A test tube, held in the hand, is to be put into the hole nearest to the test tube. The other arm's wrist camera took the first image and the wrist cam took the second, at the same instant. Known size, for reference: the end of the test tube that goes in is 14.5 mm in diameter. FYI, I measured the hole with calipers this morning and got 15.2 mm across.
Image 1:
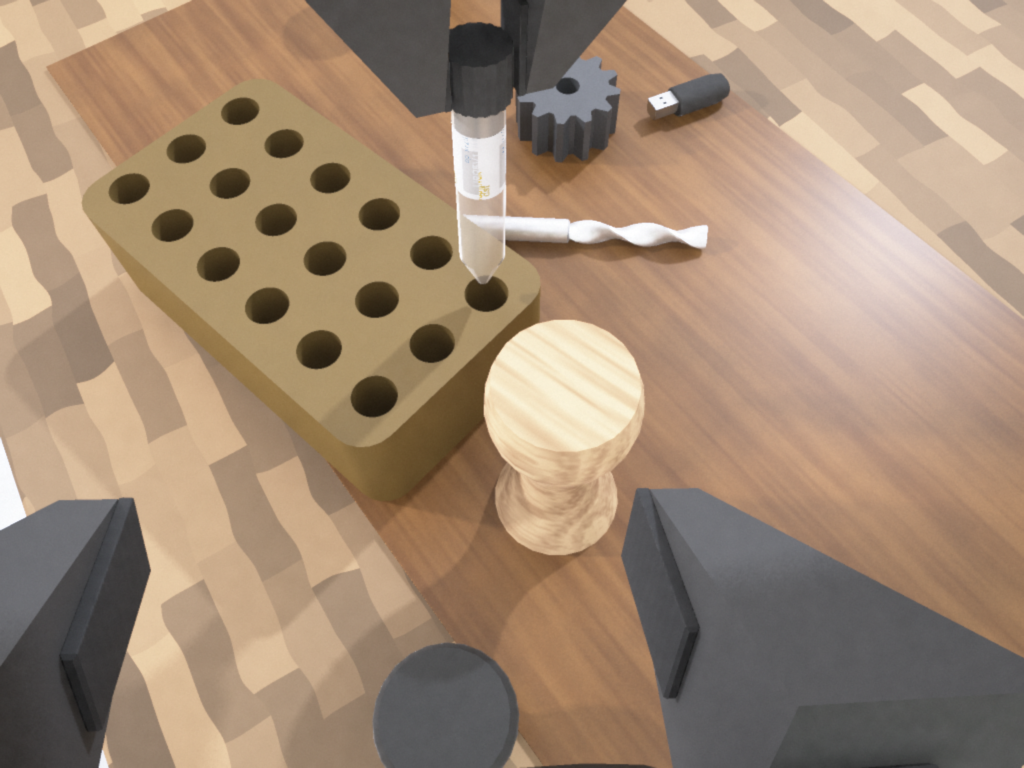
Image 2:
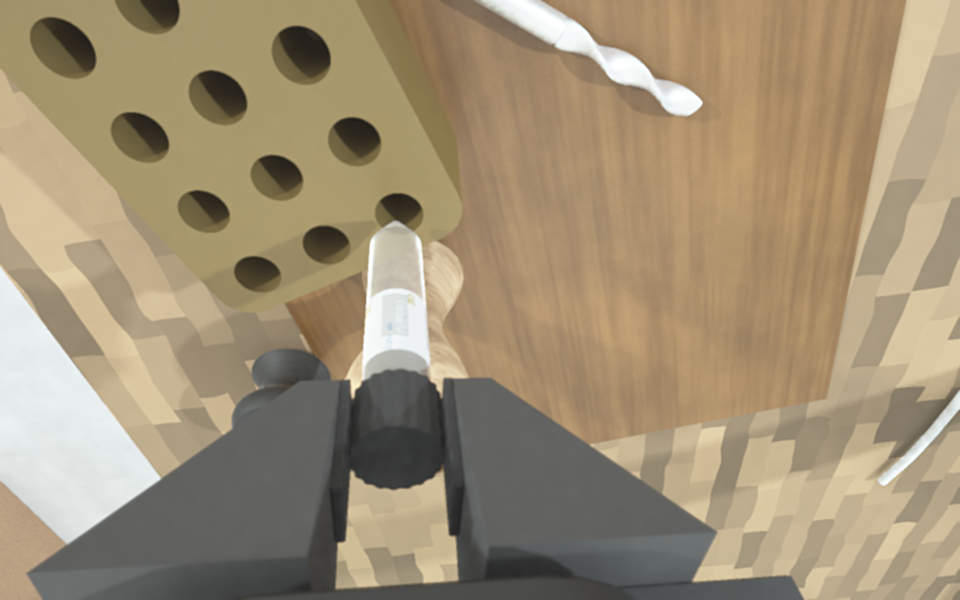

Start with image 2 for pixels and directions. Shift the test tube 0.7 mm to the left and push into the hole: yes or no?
No. That move goes the wrong way. Tilt the test tube's rear end 3° to the left and 4° away from the viewer, pivoting on its tip. Shift the test tube 0.7 mm to the right. Then push it straight in.
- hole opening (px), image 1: [486, 293]
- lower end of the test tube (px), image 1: [483, 279]
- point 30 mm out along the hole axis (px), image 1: [482, 238]
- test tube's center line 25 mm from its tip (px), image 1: [481, 227]
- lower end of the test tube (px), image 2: [395, 226]
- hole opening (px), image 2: [399, 214]
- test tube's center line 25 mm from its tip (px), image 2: [396, 271]
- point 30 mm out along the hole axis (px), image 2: [394, 270]
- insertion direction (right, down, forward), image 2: [-0.06, -0.62, 0.78]
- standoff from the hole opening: 7.9 mm
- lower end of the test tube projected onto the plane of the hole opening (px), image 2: [396, 213]
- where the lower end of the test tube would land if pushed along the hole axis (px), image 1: [484, 293]
